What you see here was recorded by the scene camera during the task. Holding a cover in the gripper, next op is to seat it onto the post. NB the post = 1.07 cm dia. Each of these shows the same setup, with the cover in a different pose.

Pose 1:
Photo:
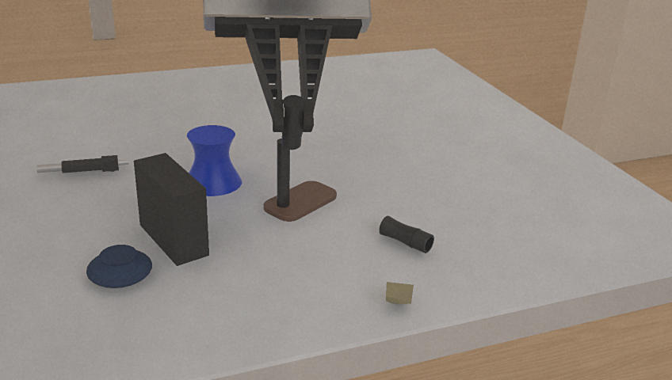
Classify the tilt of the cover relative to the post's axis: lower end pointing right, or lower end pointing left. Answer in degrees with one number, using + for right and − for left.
-2.4
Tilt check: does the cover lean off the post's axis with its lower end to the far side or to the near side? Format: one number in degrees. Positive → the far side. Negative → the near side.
14.6
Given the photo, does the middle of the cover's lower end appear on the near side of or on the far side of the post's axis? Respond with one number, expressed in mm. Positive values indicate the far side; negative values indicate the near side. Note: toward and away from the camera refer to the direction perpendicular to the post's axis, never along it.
-9.4
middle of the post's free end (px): (283, 141)
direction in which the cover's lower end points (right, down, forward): [-0.09, 0.73, 0.68]

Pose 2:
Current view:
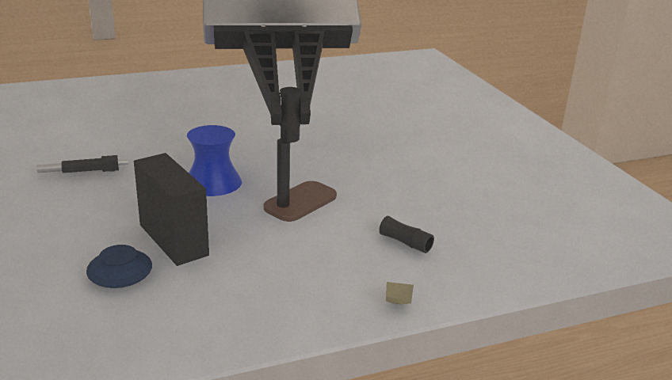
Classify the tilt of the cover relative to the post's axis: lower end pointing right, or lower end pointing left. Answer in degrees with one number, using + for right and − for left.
0.3
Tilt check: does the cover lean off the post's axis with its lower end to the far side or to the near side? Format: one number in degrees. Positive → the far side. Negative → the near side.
-0.4
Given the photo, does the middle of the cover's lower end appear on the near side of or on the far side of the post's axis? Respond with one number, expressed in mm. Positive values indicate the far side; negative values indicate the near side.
3.7
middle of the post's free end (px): (283, 141)
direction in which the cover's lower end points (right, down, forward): [-0.03, 0.88, 0.47]

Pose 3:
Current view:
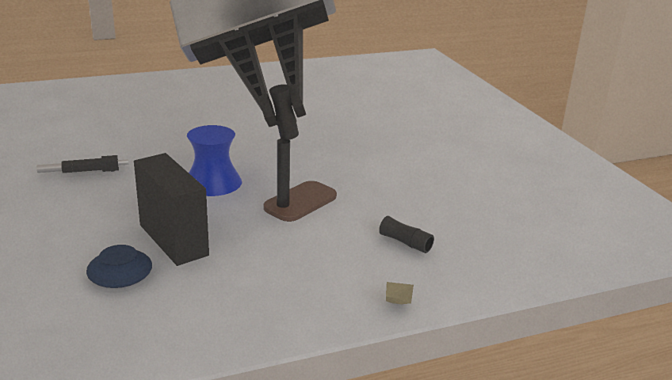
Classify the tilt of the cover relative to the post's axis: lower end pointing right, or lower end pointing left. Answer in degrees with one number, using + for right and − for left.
11.7
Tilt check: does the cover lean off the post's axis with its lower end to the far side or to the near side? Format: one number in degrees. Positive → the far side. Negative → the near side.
2.1
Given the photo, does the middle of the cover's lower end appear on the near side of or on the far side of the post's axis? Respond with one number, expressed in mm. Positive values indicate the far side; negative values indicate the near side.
5.2
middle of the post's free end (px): (283, 141)
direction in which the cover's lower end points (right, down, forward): [0.16, 0.84, 0.51]

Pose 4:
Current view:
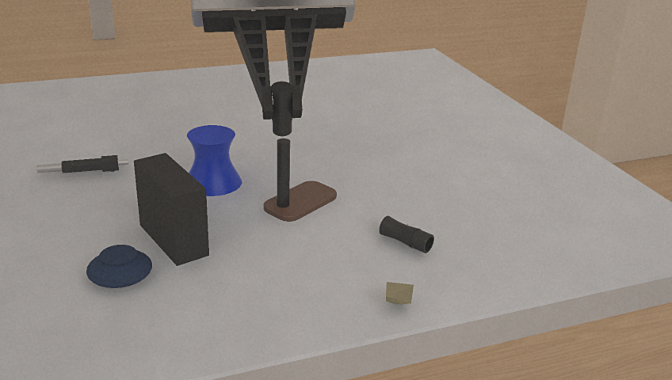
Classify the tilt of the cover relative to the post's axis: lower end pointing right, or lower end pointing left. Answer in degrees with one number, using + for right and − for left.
0.8
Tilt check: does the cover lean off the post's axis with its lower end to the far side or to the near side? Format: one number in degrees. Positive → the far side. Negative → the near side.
11.3
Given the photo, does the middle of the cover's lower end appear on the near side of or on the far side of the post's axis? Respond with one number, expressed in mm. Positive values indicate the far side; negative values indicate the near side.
5.0
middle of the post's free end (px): (283, 141)
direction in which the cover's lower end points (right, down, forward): [-0.04, 0.77, 0.64]
